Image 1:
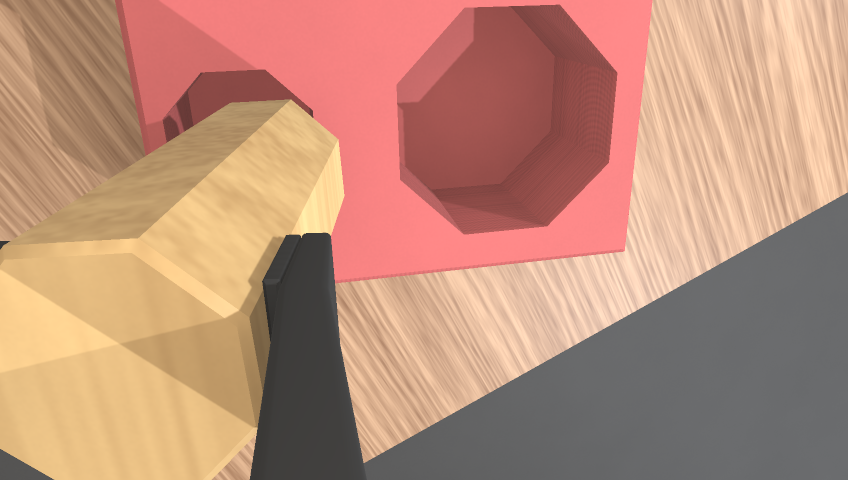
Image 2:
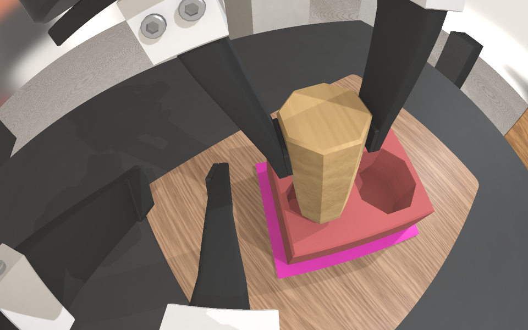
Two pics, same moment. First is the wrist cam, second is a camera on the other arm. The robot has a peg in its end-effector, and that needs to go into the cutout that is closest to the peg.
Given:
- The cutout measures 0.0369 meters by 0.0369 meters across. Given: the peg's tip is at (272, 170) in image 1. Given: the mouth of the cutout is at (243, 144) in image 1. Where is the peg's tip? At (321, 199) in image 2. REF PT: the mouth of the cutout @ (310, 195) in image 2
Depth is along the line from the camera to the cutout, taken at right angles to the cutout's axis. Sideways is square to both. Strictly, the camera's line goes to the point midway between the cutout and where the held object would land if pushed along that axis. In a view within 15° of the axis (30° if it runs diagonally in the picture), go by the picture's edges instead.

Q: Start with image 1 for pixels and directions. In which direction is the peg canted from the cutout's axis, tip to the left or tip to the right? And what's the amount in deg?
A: Right, 11.0 deg

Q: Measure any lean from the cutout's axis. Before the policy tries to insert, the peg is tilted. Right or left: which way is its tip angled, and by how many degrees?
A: Right, 11.0 degrees

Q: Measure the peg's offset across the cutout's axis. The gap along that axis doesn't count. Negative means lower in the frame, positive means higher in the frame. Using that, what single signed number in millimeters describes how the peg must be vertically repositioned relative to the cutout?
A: +6.5 mm

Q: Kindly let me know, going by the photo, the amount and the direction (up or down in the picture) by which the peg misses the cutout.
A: Down, 6.5 mm
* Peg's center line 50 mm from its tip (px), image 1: (214, 245)
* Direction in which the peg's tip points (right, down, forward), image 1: [-0.01, -0.38, 0.93]
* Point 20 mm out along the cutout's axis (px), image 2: (315, 183)
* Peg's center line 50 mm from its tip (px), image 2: (323, 167)
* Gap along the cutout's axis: 0.0034 m
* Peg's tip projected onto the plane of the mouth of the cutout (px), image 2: (321, 201)
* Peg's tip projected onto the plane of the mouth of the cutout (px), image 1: (272, 167)

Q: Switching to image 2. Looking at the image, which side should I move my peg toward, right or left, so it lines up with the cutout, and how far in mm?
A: Left, 9.3 mm
